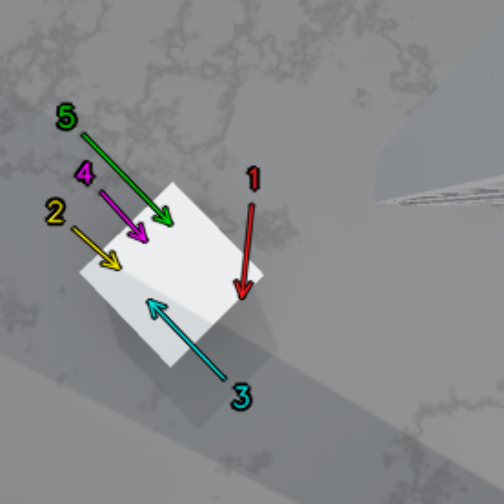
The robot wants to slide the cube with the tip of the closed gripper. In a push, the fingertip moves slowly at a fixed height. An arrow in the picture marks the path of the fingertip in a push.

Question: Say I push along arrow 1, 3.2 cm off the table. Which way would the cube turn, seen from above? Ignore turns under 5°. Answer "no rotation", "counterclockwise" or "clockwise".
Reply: clockwise
